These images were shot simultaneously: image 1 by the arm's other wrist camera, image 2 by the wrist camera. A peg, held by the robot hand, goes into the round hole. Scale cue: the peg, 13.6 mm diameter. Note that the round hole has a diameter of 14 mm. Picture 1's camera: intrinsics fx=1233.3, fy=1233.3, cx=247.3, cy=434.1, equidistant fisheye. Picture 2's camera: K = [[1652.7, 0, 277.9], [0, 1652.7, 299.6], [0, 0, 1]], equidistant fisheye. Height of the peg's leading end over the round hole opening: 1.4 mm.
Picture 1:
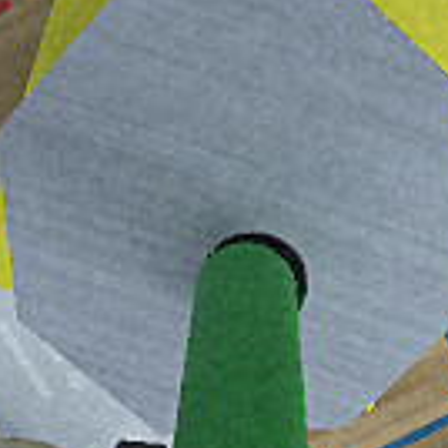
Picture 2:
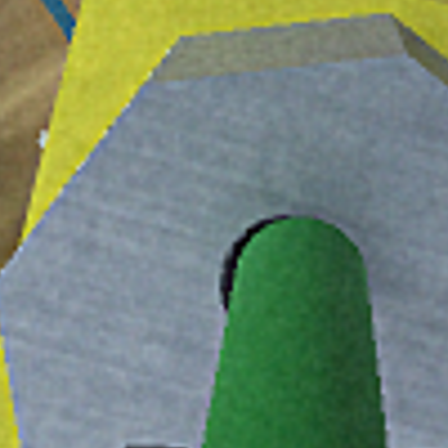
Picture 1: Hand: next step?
Move the peg 1.0 mm right and 0.5 mm closer to the camera. Then push it straight in.
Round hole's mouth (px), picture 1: [253, 283]
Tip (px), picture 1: [245, 290]
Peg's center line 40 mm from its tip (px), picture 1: [241, 417]
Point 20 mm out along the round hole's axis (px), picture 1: [253, 336]
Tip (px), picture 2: [301, 282]
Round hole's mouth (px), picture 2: [291, 284]
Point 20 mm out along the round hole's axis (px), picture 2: [287, 340]
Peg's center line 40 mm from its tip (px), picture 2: [296, 407]
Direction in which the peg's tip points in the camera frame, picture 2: [0.02, -0.26, 0.97]
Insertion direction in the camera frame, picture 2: [0.02, -0.27, 0.96]
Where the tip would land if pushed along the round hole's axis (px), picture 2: [301, 278]
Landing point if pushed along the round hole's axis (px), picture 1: [245, 287]
